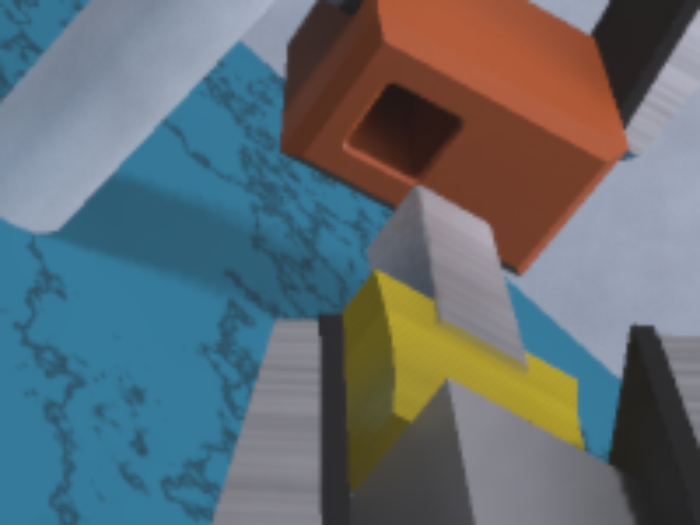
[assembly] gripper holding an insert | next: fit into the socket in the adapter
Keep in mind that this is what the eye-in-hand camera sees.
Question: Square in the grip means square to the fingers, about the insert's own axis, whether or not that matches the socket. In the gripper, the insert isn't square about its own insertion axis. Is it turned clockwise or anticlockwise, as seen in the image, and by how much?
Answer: clockwise, 30°

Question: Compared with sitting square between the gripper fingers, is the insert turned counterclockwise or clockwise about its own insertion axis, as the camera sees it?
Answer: Clockwise

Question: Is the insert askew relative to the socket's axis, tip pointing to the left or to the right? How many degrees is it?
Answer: 3° left

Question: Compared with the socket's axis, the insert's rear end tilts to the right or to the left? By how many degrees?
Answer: 3° right

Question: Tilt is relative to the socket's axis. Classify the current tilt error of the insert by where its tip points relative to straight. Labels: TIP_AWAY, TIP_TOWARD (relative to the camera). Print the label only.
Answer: TIP_AWAY

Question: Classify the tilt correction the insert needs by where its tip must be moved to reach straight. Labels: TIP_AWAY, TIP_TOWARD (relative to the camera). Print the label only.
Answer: TIP_TOWARD

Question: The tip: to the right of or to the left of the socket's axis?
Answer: Right

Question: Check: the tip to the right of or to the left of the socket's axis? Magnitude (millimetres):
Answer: 1.5 mm right
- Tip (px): (427, 236)
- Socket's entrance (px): (402, 134)
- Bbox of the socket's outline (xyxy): [344, 83, 462, 183]
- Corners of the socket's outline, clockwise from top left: (389, 83), (462, 122), (415, 183), (344, 146)
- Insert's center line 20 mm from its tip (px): (455, 377)
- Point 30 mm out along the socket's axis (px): (415, 338)
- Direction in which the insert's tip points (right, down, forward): [0.03, -0.40, 0.92]
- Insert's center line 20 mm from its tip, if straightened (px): (441, 396)
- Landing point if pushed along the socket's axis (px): (419, 134)
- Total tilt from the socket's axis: 6°
